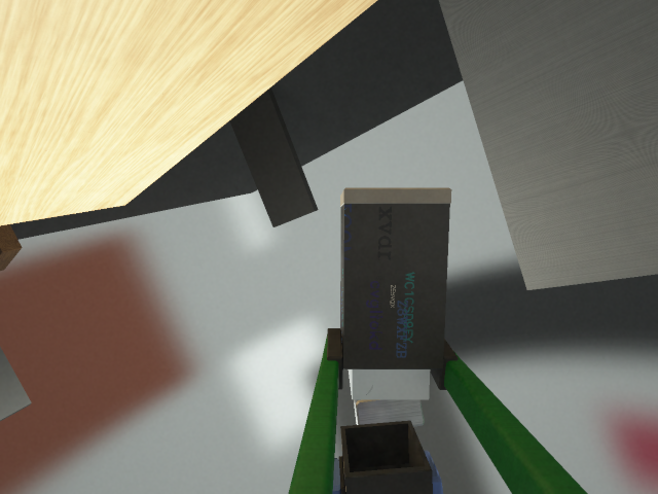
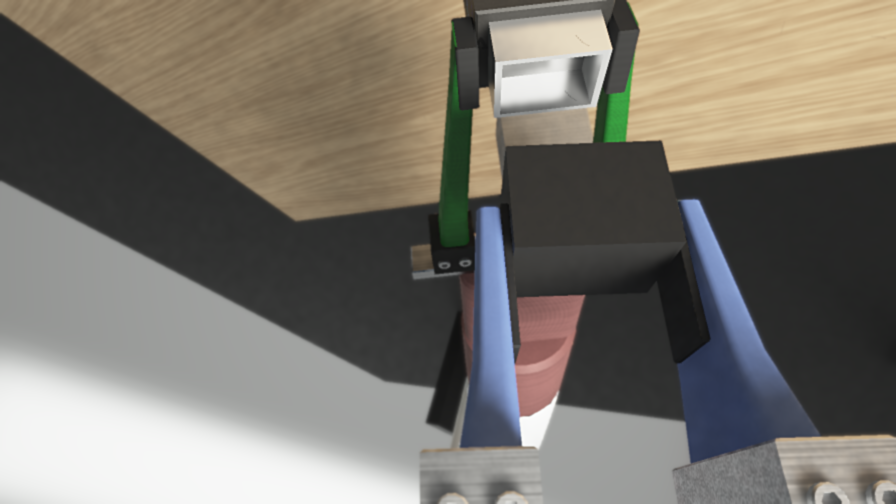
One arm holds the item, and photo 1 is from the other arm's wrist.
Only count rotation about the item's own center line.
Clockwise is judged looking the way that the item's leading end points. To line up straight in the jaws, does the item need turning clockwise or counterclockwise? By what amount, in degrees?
0 deg
